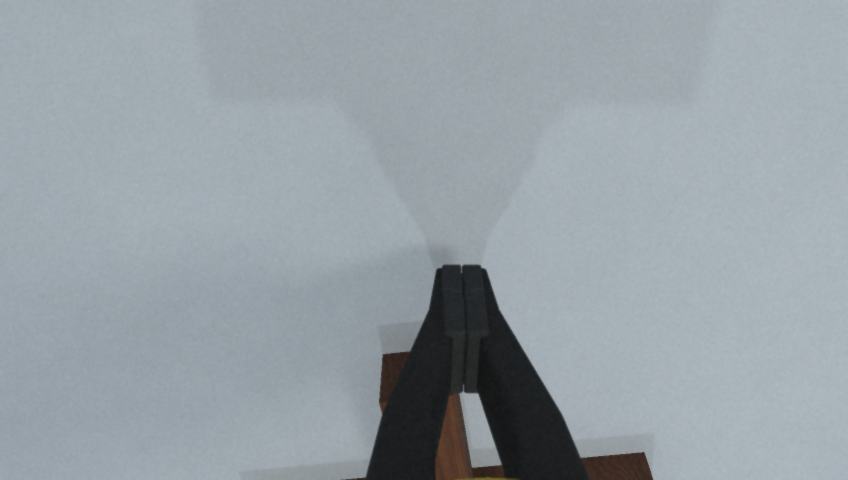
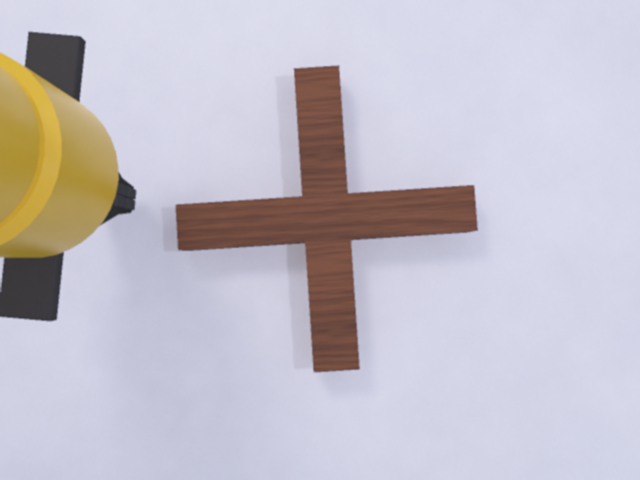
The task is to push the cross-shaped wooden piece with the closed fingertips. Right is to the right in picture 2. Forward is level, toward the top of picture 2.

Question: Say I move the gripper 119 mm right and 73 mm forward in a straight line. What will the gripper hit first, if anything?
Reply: The cross-shaped wooden piece
